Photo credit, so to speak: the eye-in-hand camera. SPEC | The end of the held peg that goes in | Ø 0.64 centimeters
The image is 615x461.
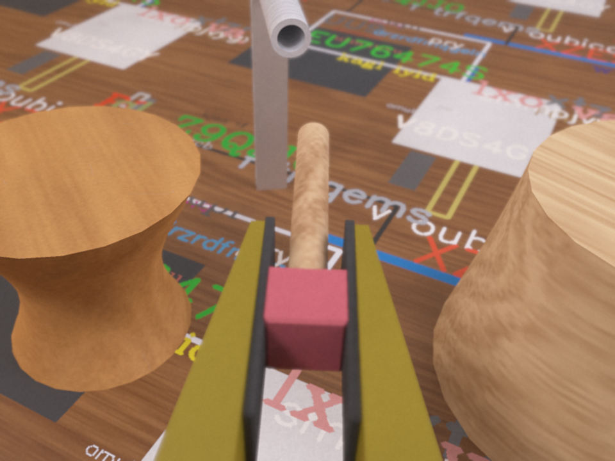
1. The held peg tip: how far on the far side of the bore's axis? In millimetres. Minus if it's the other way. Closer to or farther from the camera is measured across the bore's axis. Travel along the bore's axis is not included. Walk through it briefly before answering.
Leading end at (313, 134), bore at (291, 38)
Gap along the axis ≈ 30.9 mm
Pushed straight in, it lands at (293, 69)
Its miss has a component of 30.4 px away from the camera
Scale that way ≈ 3.91 px/mm
Offset = 30.4 / 3.91 = 7.8 mm
Answer: 7.8

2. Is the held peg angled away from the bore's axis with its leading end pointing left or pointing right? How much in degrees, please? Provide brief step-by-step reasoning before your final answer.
Leading end at (313, 134)
50 mm back along its center line: (305, 318)
If it were straight, that would be at (367, 306)
The difference has a component of 62.3 px left
At about 6.73 px/mm, that's 62.3 / 6.73 = 9.3 mm
Its back end leans asin(9.3 / 50) = 11° that way, so its leading end points right
Answer: 11 degrees right

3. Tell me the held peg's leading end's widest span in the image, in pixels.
25

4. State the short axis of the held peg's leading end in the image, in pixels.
21

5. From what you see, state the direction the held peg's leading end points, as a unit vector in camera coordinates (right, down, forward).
[0.03, -0.66, 0.75]

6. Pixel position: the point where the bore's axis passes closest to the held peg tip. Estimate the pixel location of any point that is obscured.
(311, 99)
